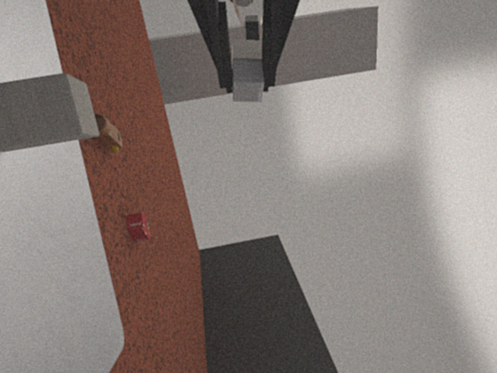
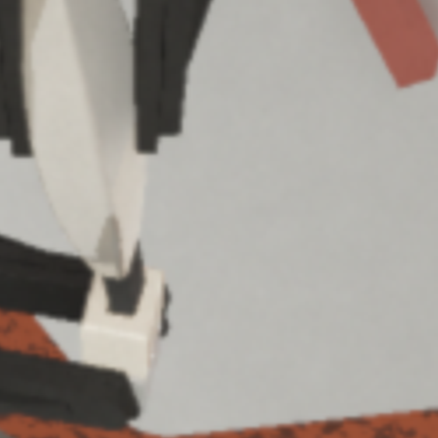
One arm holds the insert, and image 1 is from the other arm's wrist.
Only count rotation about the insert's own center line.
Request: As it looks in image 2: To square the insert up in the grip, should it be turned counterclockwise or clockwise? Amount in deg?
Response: 16.9 degrees counterclockwise

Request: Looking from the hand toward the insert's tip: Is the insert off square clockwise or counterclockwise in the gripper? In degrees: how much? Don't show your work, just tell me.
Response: 16.9 degrees clockwise
